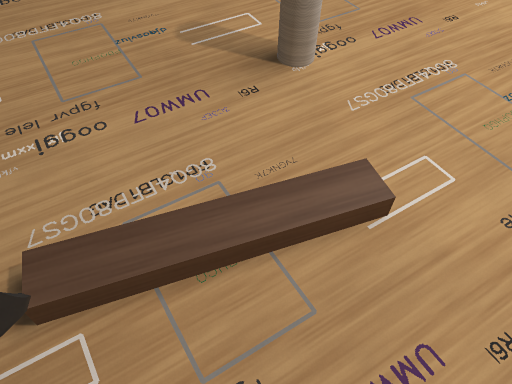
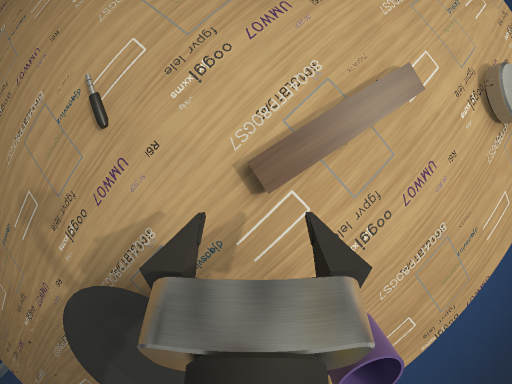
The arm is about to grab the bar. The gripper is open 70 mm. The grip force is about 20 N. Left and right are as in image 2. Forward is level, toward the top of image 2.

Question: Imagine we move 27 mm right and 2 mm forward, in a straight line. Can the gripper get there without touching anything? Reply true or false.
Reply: true
